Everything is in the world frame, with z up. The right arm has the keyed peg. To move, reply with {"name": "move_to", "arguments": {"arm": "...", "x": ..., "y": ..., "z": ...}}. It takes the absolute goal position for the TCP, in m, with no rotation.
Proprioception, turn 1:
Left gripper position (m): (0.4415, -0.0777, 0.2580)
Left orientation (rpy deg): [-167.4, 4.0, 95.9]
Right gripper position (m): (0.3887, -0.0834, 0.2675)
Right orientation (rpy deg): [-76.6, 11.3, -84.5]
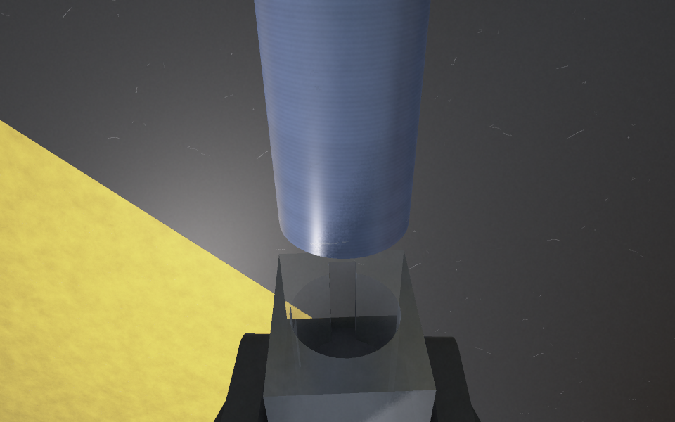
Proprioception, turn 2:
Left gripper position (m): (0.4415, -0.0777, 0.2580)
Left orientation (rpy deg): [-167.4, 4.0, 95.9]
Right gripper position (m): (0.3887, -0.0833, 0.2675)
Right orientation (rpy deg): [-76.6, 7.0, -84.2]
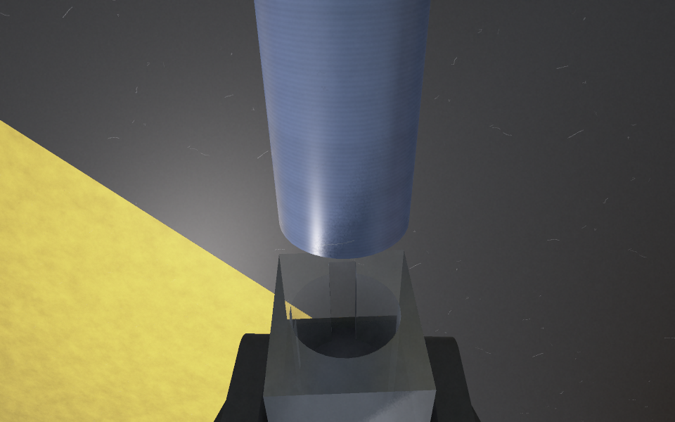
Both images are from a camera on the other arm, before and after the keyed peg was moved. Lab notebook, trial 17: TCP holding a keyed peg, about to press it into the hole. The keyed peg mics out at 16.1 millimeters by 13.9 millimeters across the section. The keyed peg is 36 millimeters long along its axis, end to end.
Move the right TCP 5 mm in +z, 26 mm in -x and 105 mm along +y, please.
{"name": "move_to", "arguments": {"arm": "right", "x": 0.3627, "y": 0.0217, "z": 0.2725}}
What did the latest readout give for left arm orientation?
[-167.4, 4.0, 95.9]
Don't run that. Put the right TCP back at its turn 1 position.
{"name": "move_to", "arguments": {"arm": "right", "x": 0.3887, "y": -0.0834, "z": 0.2675}}
